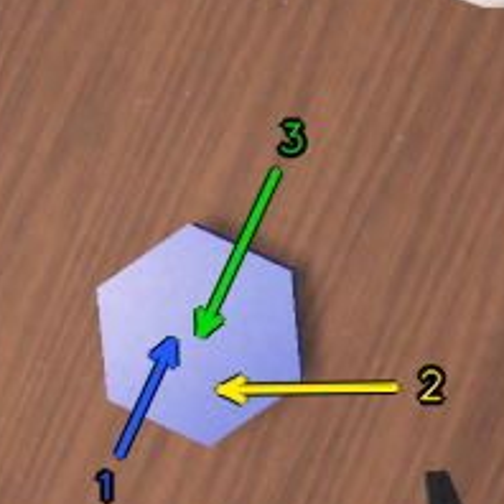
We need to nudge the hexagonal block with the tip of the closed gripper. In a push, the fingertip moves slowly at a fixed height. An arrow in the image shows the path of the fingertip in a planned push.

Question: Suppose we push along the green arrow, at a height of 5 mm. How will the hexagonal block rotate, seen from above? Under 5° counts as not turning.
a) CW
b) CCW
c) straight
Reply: c
